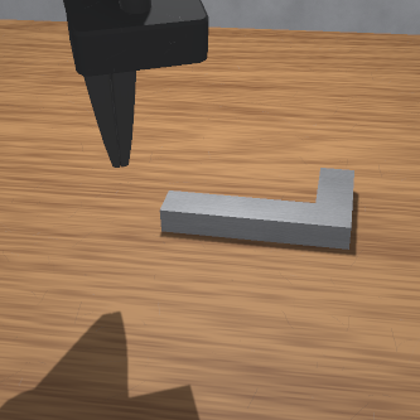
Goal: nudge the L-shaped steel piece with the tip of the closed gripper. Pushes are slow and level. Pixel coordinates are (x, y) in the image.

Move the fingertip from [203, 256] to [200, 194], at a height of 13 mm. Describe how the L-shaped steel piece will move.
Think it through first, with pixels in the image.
In the image, it goes mostly up.
The center of mass is at [278, 212].
The push's line passes left of the center of mass.
Pushing up, left of the center of mass, turns it clockwise.
Answer: It slides, and turns clockwise by about 25° (seen from above).
